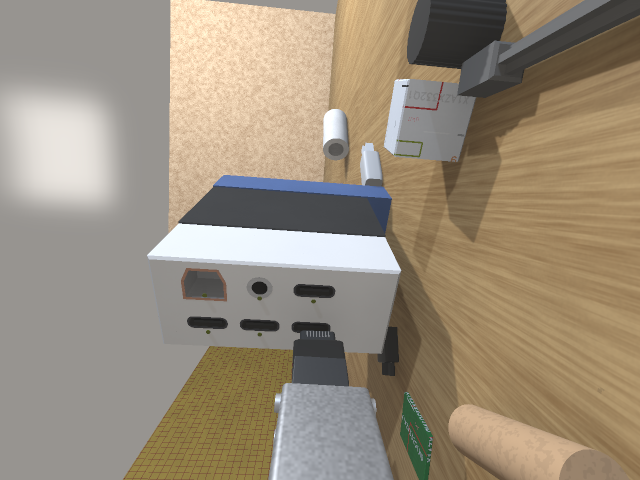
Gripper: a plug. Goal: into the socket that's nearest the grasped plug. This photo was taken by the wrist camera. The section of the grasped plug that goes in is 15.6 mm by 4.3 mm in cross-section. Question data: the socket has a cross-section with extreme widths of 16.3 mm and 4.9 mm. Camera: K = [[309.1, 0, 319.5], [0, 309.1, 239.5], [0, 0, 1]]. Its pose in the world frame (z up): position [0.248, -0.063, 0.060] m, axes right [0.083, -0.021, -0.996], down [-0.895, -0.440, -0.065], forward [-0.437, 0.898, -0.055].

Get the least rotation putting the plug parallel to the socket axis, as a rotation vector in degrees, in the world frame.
[-1, 0, 0]

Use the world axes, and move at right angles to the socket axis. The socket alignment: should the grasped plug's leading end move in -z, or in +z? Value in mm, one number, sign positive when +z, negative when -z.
2.9

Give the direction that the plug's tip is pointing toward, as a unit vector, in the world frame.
[0.00, 1.00, 0.02]

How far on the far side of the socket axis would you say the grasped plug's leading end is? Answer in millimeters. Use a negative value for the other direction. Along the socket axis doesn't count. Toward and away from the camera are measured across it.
0.5

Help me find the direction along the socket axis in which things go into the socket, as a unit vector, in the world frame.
[0.00, 1.00, 0.00]
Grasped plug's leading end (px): (317, 334)
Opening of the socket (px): (311, 327)
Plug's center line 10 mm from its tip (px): (318, 351)
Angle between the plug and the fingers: 2.6°
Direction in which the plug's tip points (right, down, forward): [-0.05, -0.44, 0.90]
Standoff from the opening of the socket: 3.5 mm
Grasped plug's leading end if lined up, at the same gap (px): (311, 333)
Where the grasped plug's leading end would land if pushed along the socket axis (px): (317, 328)
